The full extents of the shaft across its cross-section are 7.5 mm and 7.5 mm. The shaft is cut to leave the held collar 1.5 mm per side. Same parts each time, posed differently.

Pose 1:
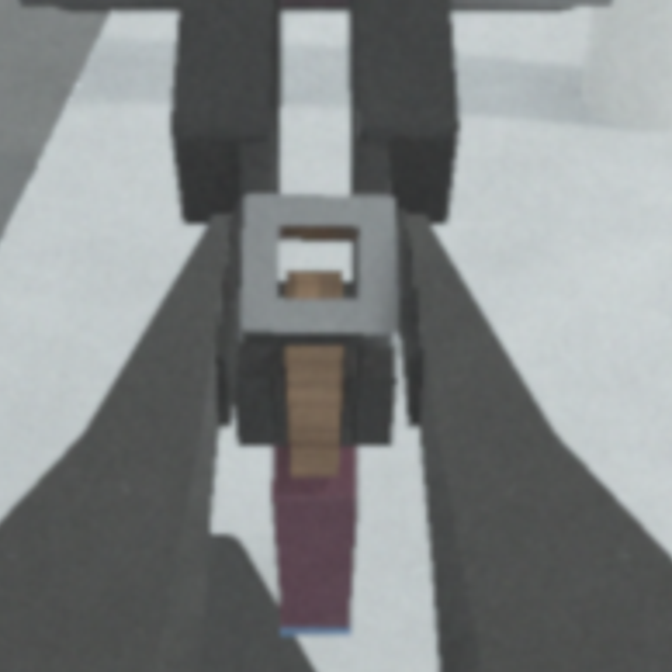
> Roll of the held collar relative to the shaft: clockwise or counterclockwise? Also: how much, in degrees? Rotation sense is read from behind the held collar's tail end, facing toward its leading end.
0 degrees

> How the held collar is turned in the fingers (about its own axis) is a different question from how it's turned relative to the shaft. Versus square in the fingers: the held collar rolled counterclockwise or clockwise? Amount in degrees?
0 degrees

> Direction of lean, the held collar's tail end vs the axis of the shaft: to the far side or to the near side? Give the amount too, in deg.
Near side, 1 degree

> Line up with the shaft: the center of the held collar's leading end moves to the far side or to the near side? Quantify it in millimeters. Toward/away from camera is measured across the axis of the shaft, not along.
Near side, 1.6 mm
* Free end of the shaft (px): (313, 291)

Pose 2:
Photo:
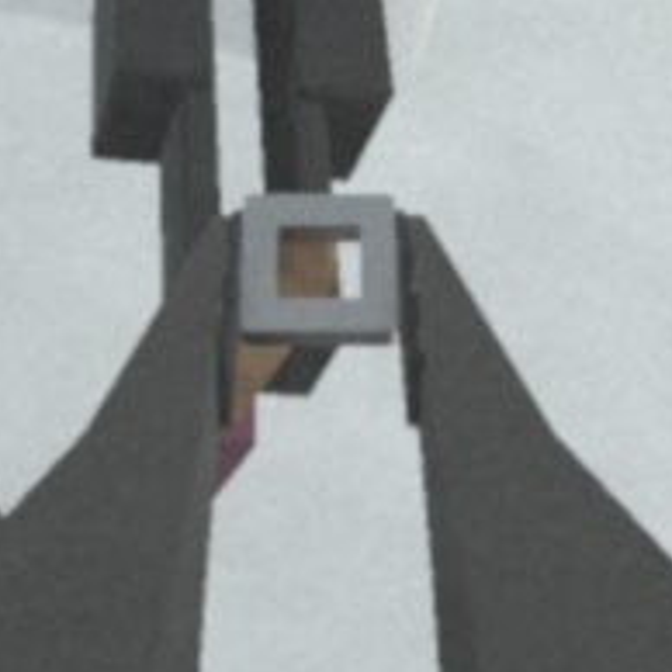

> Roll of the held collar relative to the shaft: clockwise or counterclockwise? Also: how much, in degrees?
Clockwise, 3 degrees

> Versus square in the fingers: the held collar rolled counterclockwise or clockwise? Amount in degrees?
0 degrees

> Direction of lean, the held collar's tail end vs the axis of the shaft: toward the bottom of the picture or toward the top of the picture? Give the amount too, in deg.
Up, 3 degrees

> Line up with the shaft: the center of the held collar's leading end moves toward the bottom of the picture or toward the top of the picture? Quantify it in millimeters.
Up, 5.1 mm
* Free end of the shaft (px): (310, 251)

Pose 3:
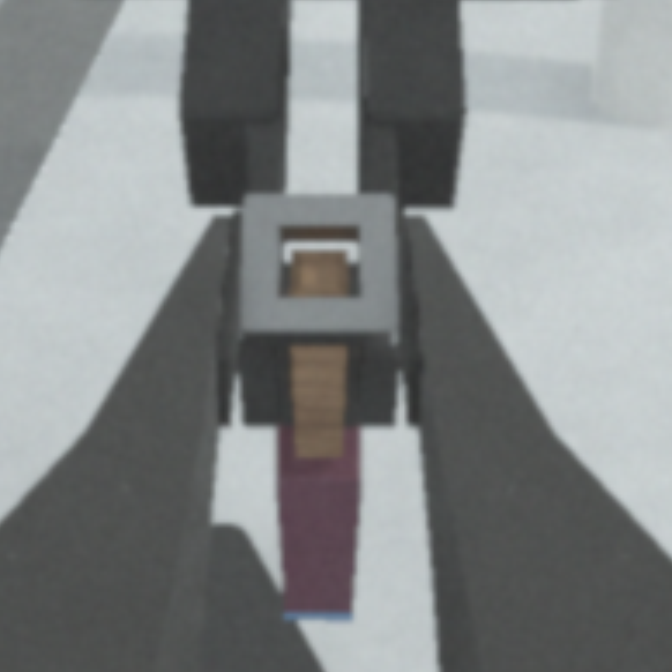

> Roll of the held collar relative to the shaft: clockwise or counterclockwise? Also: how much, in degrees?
Counterclockwise, 1 degree

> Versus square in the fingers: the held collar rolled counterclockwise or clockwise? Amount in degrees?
0 degrees

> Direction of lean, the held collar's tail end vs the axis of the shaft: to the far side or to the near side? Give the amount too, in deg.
0 degrees

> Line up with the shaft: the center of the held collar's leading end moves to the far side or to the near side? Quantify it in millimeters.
Far side, 1.5 mm
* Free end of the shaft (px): (319, 269)

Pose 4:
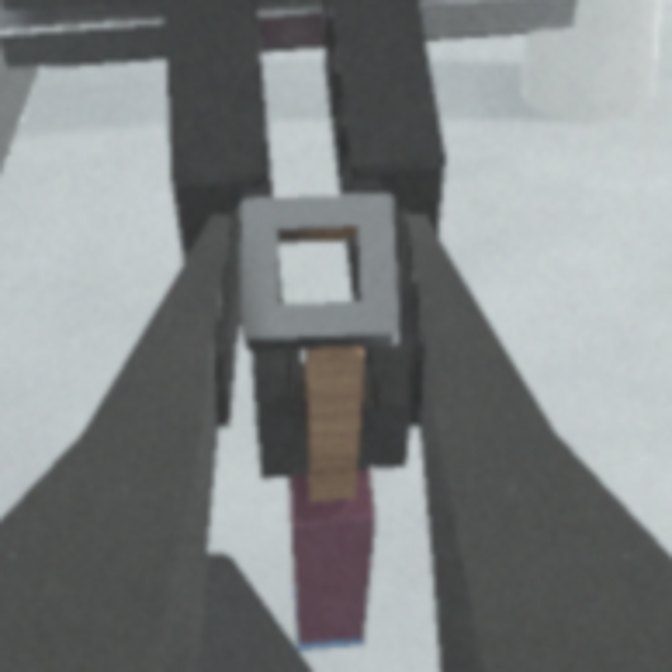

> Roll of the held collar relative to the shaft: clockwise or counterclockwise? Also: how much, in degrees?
Clockwise, 4 degrees

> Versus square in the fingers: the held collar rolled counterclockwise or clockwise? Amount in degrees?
Counterclockwise, 1 degree

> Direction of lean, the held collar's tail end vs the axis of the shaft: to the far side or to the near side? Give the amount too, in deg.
Near side, 3 degrees

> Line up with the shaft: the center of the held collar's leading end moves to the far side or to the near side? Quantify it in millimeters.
Near side, 1.0 mm
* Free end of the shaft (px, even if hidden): (333, 331)

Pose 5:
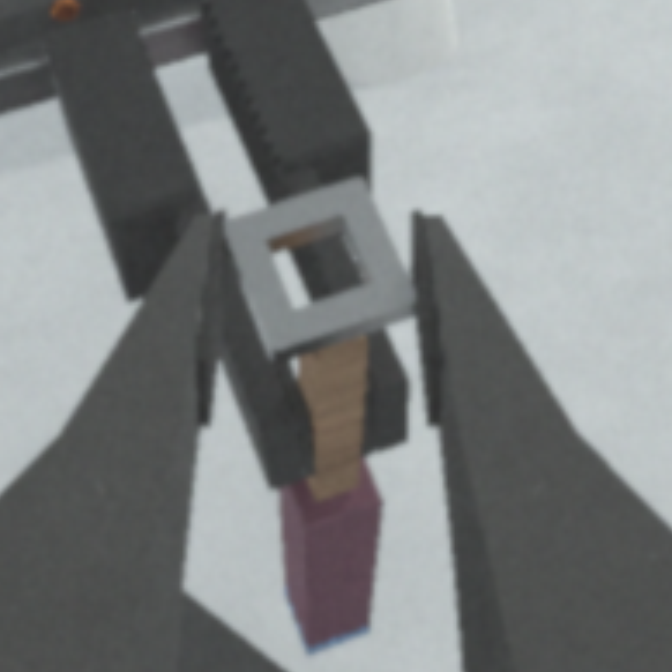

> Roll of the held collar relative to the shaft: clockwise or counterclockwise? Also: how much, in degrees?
0 degrees

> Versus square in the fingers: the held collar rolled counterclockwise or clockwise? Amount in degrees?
Counterclockwise, 21 degrees

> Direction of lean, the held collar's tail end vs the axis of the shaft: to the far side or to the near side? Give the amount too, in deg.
0 degrees

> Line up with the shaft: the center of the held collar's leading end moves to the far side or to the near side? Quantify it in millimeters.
Near side, 1.5 mm
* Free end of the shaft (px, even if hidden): (331, 323)

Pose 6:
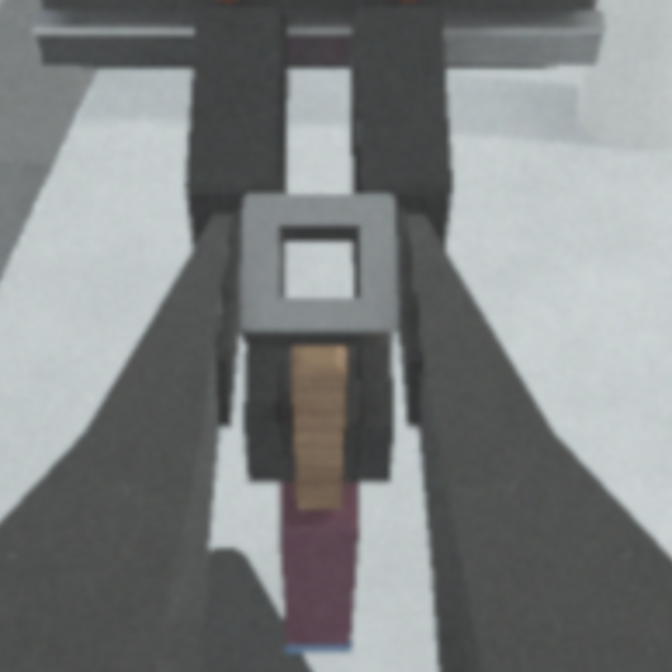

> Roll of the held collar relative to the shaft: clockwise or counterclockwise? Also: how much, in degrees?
0 degrees

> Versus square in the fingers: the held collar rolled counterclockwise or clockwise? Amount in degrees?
0 degrees

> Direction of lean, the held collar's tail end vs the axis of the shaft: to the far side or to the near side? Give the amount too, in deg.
0 degrees

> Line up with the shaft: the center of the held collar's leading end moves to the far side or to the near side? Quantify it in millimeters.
0.0 mm
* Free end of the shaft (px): (319, 347)

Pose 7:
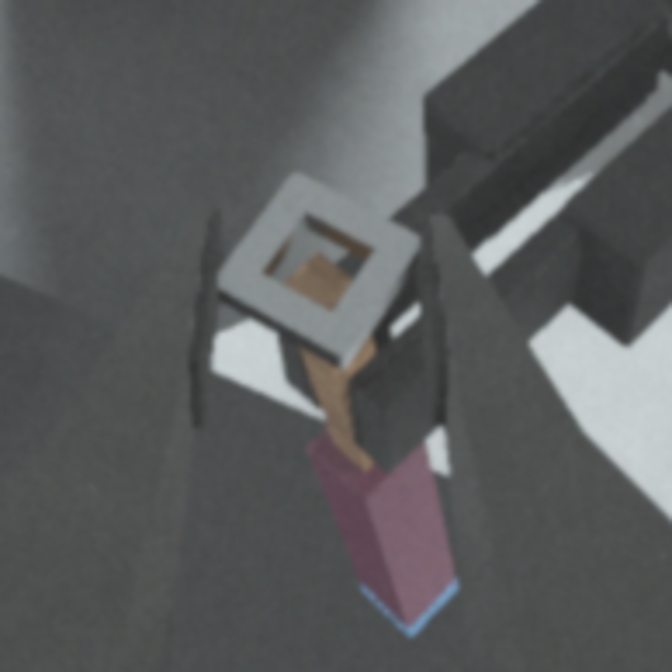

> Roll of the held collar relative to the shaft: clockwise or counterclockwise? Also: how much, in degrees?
Counterclockwise, 14 degrees

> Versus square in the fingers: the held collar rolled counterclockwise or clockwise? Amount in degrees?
Clockwise, 32 degrees

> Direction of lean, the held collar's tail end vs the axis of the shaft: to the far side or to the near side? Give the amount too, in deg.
Near side, 2 degrees

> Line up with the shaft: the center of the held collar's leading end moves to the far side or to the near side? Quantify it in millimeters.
Far side, 2.2 mm
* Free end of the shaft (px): (316, 280)

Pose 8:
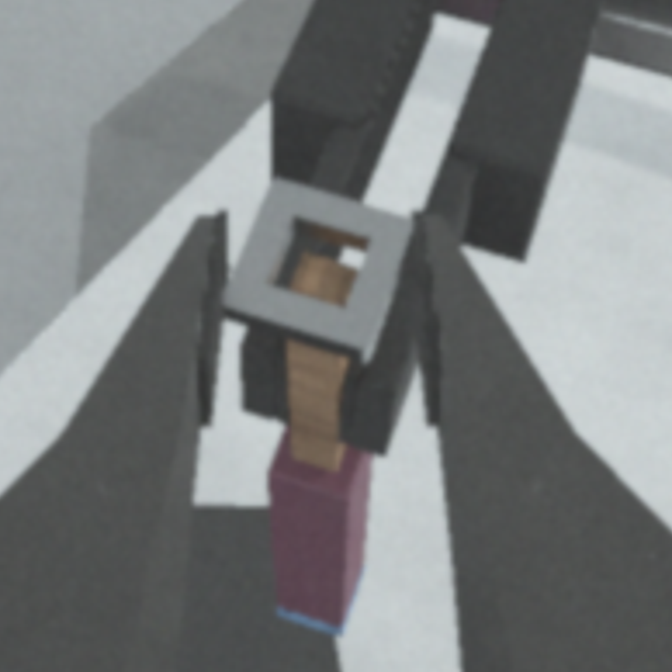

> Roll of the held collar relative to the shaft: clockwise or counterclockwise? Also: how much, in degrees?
0 degrees

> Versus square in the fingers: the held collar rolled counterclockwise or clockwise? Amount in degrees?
Clockwise, 19 degrees

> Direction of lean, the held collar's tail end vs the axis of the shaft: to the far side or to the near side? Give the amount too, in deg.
0 degrees

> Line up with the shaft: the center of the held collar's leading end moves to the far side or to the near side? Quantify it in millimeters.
Near side, 0.1 mm
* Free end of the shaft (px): (322, 278)
